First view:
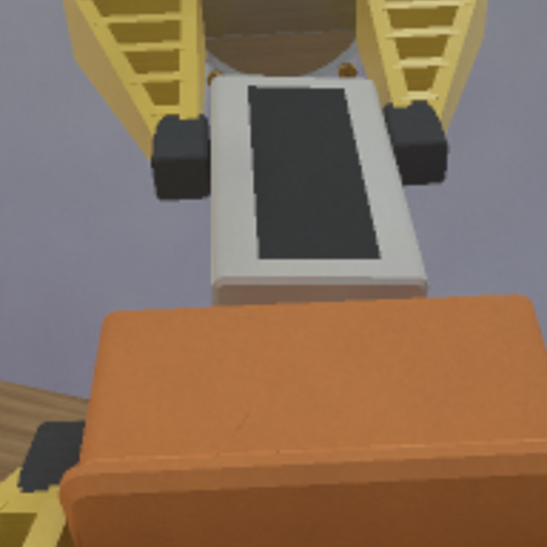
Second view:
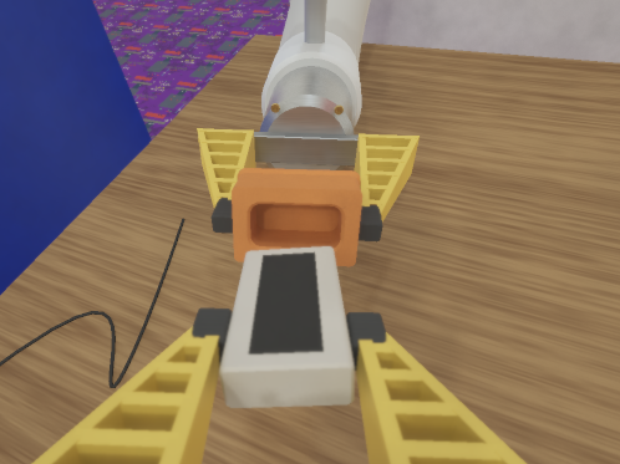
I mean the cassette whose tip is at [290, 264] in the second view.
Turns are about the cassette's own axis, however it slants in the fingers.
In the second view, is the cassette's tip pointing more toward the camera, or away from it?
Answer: Away
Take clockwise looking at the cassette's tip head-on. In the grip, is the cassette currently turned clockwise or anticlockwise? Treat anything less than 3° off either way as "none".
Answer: Clockwise
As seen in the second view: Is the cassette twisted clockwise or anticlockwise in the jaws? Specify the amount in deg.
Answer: 5° anticlockwise
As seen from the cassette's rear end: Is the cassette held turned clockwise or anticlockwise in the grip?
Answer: Anticlockwise
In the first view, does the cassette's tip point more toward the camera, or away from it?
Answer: Toward
